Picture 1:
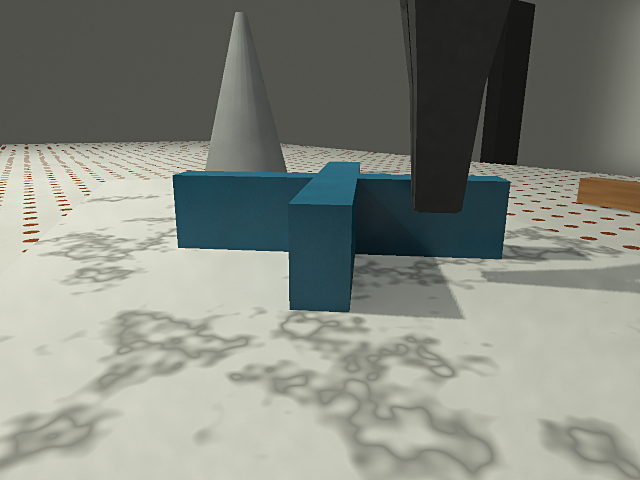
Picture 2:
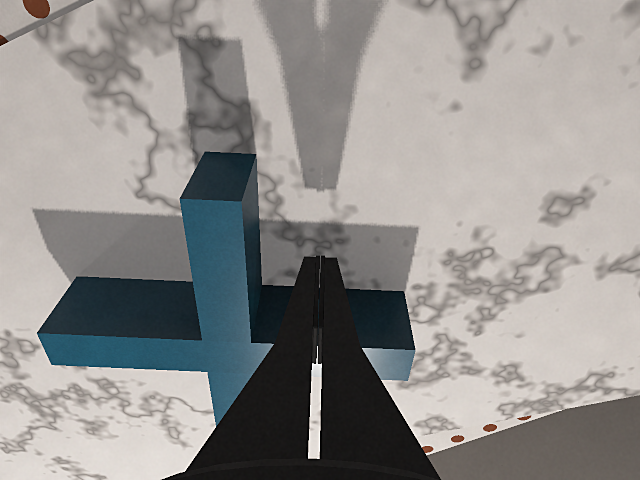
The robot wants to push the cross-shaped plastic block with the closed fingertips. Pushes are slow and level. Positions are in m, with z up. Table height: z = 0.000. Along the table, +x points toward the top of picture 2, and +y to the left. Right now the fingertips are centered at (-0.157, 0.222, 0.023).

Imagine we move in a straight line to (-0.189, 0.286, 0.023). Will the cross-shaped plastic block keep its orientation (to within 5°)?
No

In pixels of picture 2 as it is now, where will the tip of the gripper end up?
(147, 338)

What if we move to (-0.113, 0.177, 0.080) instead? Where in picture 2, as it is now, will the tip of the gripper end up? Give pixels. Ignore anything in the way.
(587, 296)

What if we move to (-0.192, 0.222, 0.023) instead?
(319, 346)

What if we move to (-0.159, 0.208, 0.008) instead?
(359, 251)
